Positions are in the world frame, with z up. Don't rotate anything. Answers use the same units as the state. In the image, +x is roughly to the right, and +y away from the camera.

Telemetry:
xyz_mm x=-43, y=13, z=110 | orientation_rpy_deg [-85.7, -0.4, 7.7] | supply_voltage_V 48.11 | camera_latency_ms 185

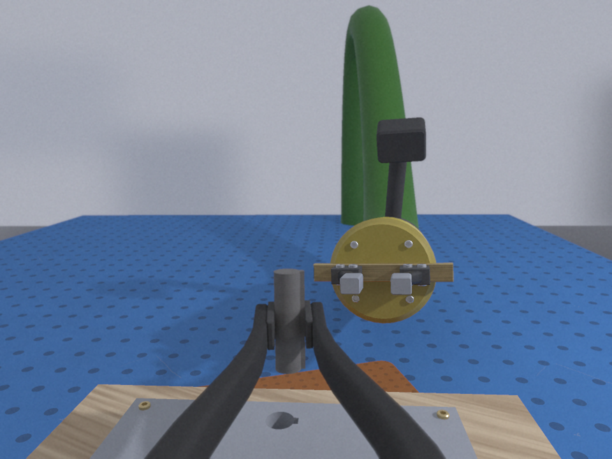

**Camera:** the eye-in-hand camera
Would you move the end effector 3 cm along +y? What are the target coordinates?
x=-43, y=43, z=110
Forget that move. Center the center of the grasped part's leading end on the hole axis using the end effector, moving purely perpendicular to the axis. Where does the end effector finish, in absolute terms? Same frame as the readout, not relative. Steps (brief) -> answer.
Now at x=-43, y=13, z=110
Move by x=-3, y=-3, z=0
x: -43 - 3 = -46
y: 13 - 3 = 10
z: 110 + 0 = 110
So: x=-46, y=10, z=110
